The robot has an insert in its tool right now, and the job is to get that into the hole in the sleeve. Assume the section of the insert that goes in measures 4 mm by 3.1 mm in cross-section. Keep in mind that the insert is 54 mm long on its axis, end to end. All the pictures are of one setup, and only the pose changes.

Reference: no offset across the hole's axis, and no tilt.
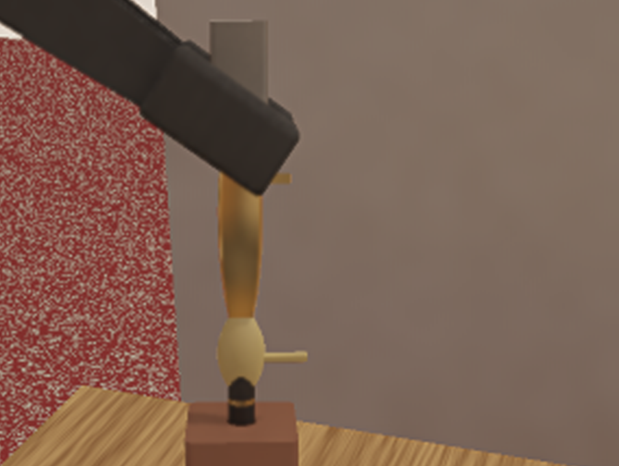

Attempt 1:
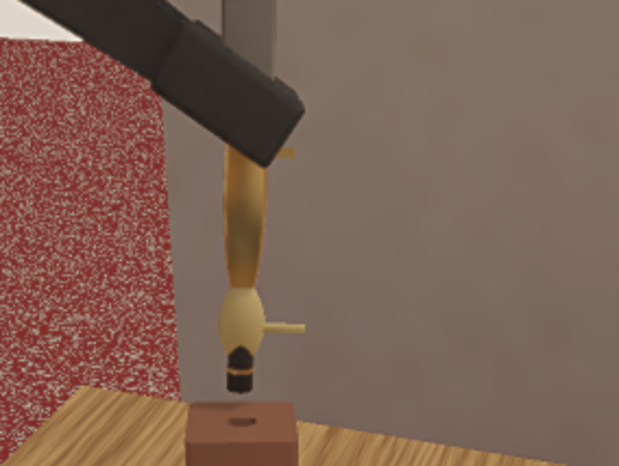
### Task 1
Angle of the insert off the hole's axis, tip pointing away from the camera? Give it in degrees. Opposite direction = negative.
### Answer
-0.5
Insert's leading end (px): (239, 389)

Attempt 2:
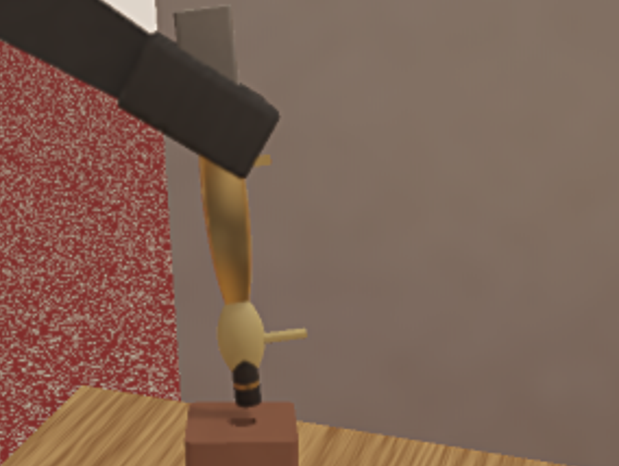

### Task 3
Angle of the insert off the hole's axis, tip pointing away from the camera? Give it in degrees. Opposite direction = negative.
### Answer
2.8
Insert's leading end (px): (248, 402)

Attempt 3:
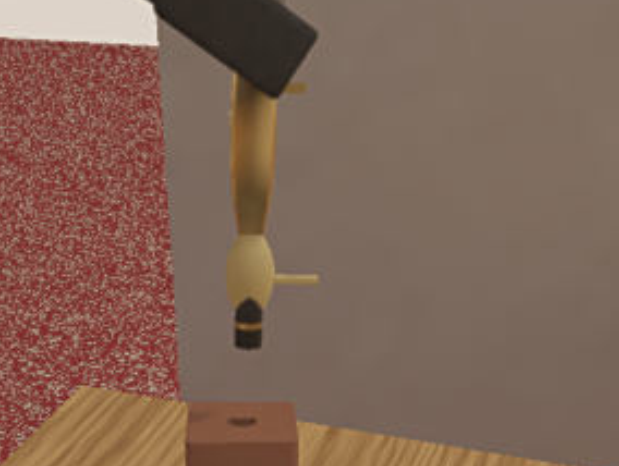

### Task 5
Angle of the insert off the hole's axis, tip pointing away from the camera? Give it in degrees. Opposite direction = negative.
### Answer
-2.0
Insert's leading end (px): (248, 346)

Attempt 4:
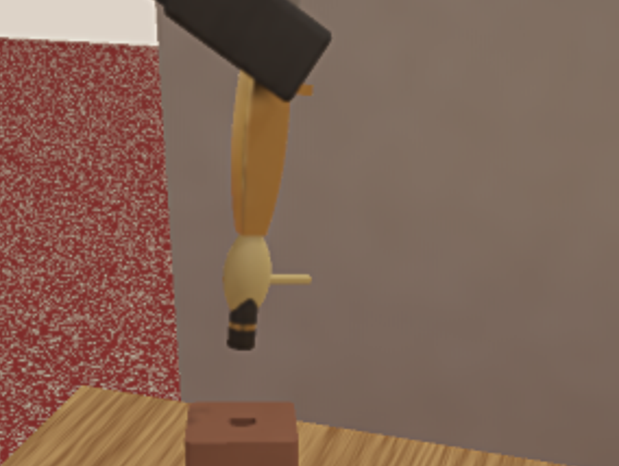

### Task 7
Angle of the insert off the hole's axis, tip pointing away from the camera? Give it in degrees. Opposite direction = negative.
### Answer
-0.3
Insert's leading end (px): (240, 346)

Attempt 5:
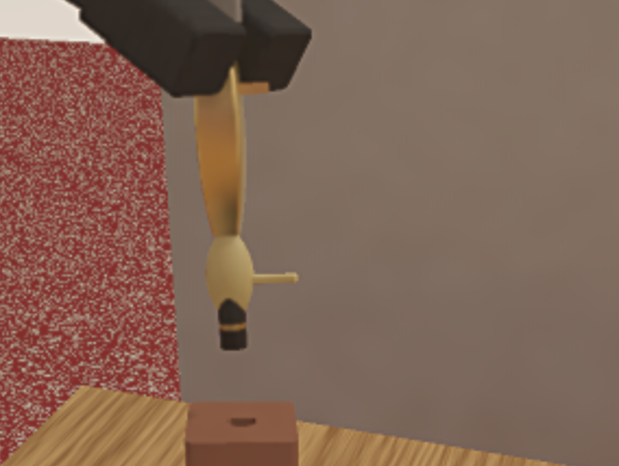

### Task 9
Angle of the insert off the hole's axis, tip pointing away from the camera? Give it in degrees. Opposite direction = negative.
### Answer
-4.2
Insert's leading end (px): (234, 347)

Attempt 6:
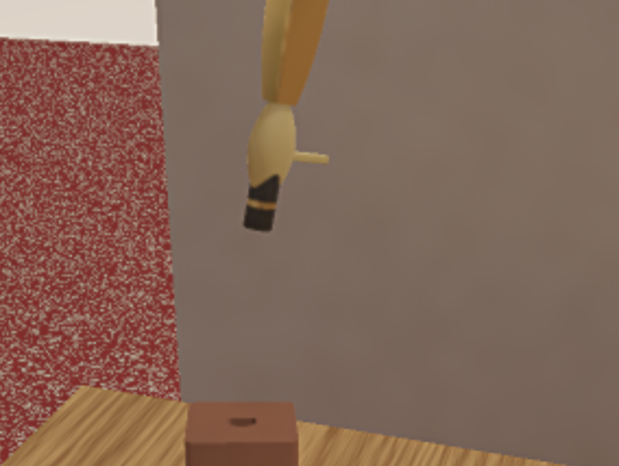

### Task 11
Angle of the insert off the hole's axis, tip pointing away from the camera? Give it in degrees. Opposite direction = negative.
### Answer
-1.6
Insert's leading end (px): (257, 228)

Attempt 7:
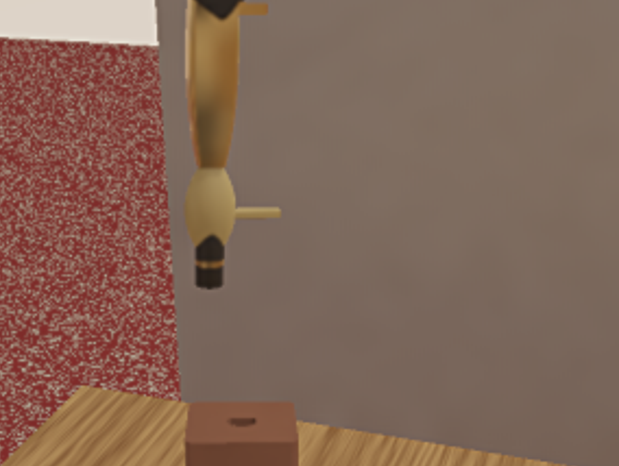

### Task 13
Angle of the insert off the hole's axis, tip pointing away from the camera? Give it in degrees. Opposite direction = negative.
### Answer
3.6
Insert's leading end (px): (209, 284)
